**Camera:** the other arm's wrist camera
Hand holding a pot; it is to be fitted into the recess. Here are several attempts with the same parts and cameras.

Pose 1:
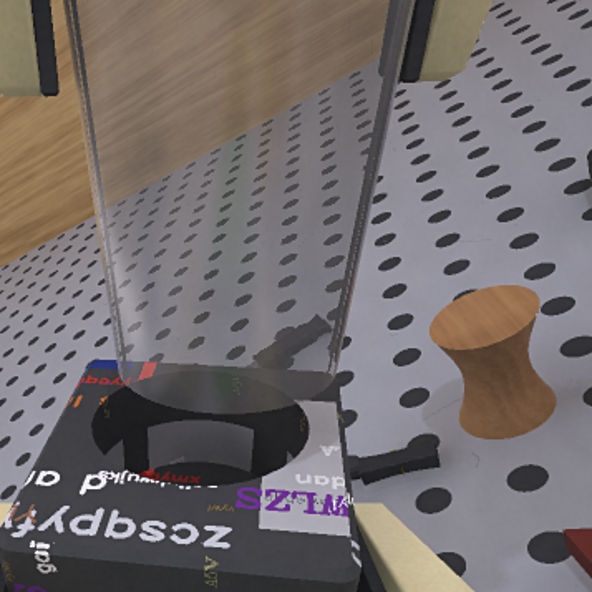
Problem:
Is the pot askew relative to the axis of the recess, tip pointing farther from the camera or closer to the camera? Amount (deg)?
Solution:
closer, 3 degrees
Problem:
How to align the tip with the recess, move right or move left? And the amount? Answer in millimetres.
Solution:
left, 5 mm
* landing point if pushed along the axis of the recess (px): (223, 421)

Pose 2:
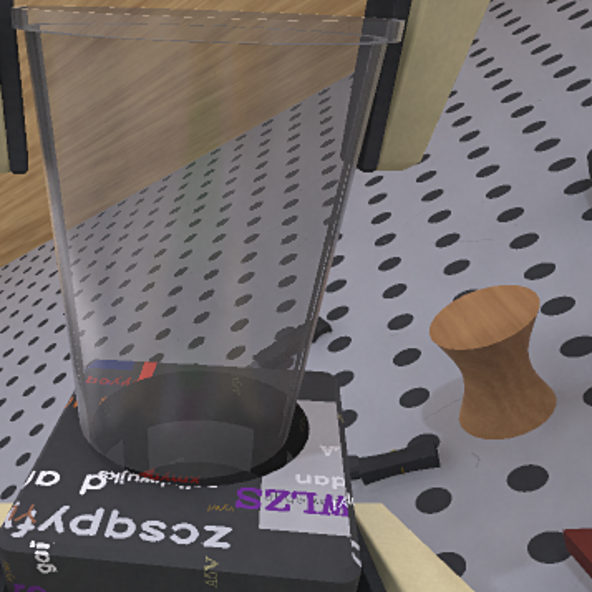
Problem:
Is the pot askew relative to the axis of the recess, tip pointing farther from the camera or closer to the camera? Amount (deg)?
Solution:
0 degrees
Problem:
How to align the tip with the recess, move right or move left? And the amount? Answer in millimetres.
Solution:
right, 3 mm
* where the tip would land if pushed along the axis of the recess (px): (184, 428)

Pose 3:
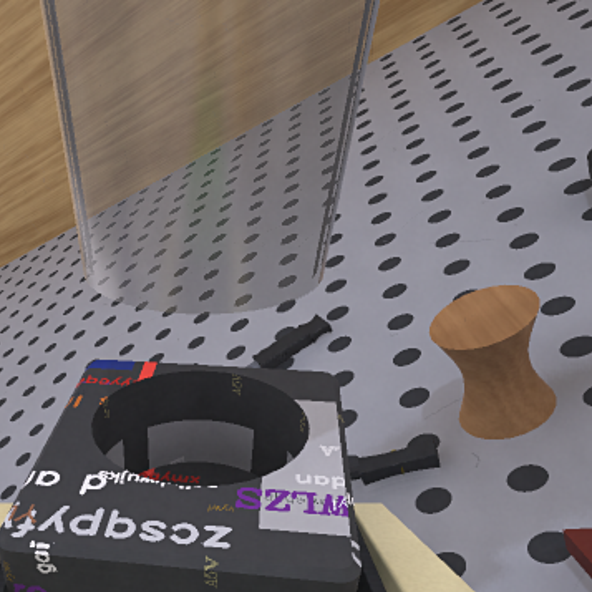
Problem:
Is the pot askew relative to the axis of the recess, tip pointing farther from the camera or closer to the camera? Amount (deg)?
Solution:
0 degrees
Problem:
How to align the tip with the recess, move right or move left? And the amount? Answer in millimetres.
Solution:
0 mm
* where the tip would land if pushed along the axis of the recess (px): (199, 421)

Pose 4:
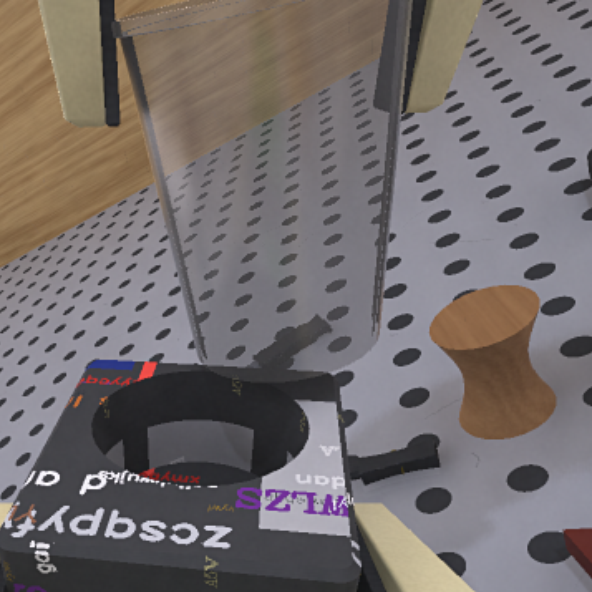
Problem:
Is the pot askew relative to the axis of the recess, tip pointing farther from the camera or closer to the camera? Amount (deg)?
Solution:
farther, 1 degree
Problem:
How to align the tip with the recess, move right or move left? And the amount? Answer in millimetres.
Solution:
left, 16 mm
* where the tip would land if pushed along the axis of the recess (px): (282, 361)

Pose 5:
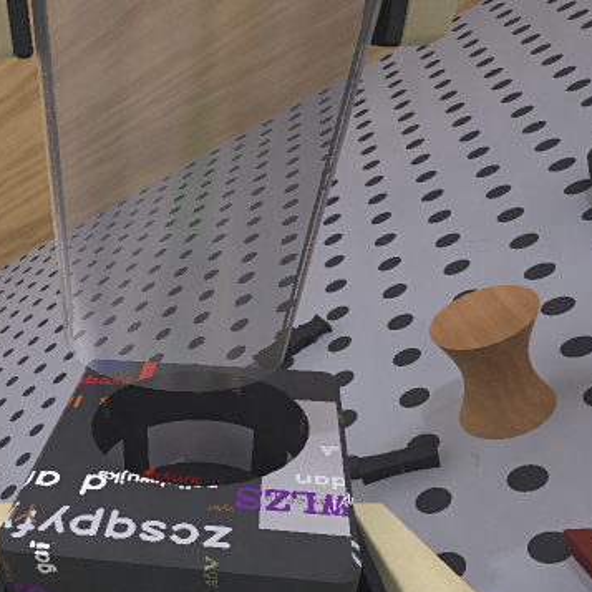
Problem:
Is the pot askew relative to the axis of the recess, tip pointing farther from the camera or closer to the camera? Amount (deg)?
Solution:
closer, 1 degree
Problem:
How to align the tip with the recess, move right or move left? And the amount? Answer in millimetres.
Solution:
right, 5 mm
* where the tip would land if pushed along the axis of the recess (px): (175, 418)

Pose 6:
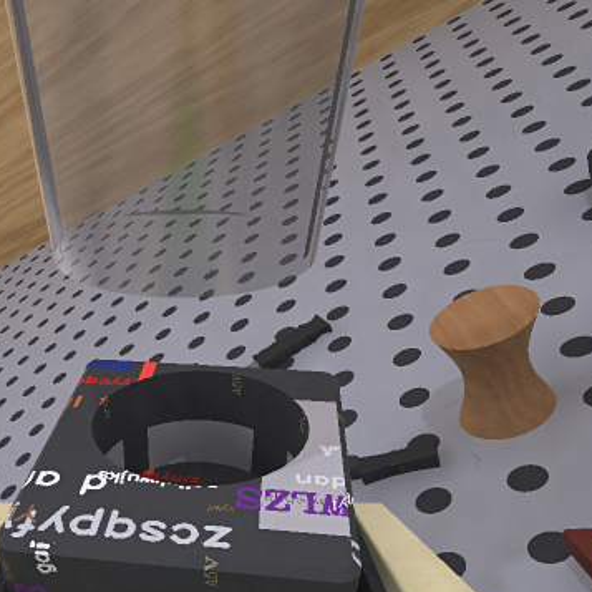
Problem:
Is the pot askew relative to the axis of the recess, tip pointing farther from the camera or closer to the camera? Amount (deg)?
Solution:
0 degrees
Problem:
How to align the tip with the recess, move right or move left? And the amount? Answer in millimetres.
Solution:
right, 3 mm
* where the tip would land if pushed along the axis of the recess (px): (183, 442)

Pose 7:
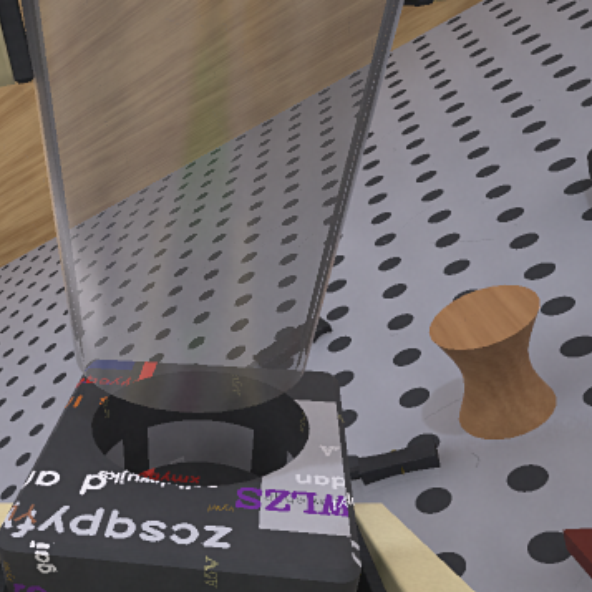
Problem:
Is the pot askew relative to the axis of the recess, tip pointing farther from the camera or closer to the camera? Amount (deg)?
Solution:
farther, 2 degrees
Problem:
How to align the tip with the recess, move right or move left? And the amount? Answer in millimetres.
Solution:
right, 2 mm
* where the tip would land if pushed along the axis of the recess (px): (189, 436)

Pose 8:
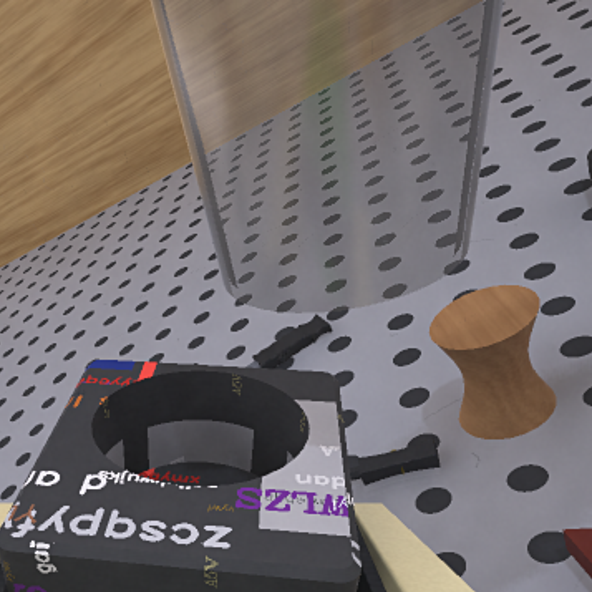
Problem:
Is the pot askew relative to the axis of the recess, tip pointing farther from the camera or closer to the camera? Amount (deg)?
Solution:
farther, 4 degrees
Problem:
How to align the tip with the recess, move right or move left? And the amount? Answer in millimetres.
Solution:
left, 22 mm
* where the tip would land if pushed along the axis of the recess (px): (315, 415)
